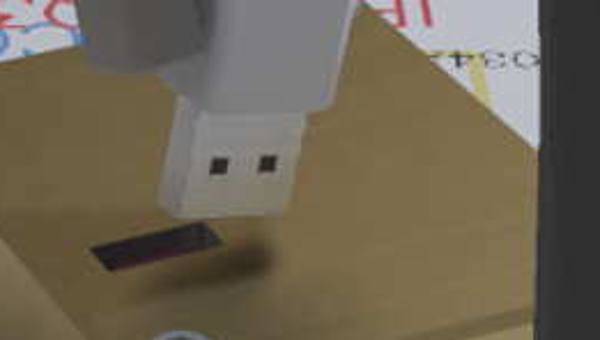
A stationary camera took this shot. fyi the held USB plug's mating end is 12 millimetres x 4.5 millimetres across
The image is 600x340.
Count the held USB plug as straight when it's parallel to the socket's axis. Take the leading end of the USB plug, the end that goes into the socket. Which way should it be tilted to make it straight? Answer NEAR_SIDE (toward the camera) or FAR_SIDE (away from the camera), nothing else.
FAR_SIDE
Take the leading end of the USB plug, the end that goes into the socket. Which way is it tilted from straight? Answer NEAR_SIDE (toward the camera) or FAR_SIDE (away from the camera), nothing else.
NEAR_SIDE
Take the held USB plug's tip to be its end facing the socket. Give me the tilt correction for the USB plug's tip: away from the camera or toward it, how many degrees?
Away from the camera, 8°
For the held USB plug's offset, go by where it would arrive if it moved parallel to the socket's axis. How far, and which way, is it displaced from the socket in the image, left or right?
6 mm right
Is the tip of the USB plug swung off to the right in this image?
No.
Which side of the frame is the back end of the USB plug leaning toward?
Right
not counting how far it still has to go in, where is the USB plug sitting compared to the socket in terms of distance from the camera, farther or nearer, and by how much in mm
farther, 1 mm
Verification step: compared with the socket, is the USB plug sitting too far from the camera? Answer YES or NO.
YES
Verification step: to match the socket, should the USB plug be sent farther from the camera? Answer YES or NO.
NO
